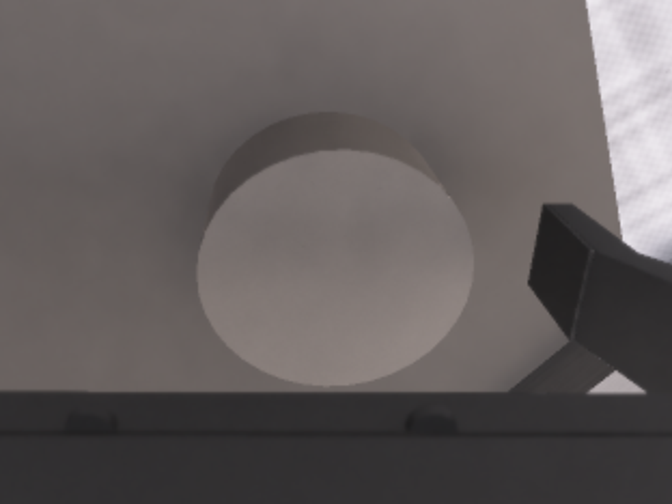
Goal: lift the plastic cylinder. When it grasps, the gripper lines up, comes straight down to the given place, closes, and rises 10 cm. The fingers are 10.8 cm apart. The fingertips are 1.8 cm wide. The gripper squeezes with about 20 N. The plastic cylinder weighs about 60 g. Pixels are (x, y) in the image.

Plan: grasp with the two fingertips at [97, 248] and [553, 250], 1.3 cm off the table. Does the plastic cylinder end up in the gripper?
Yes
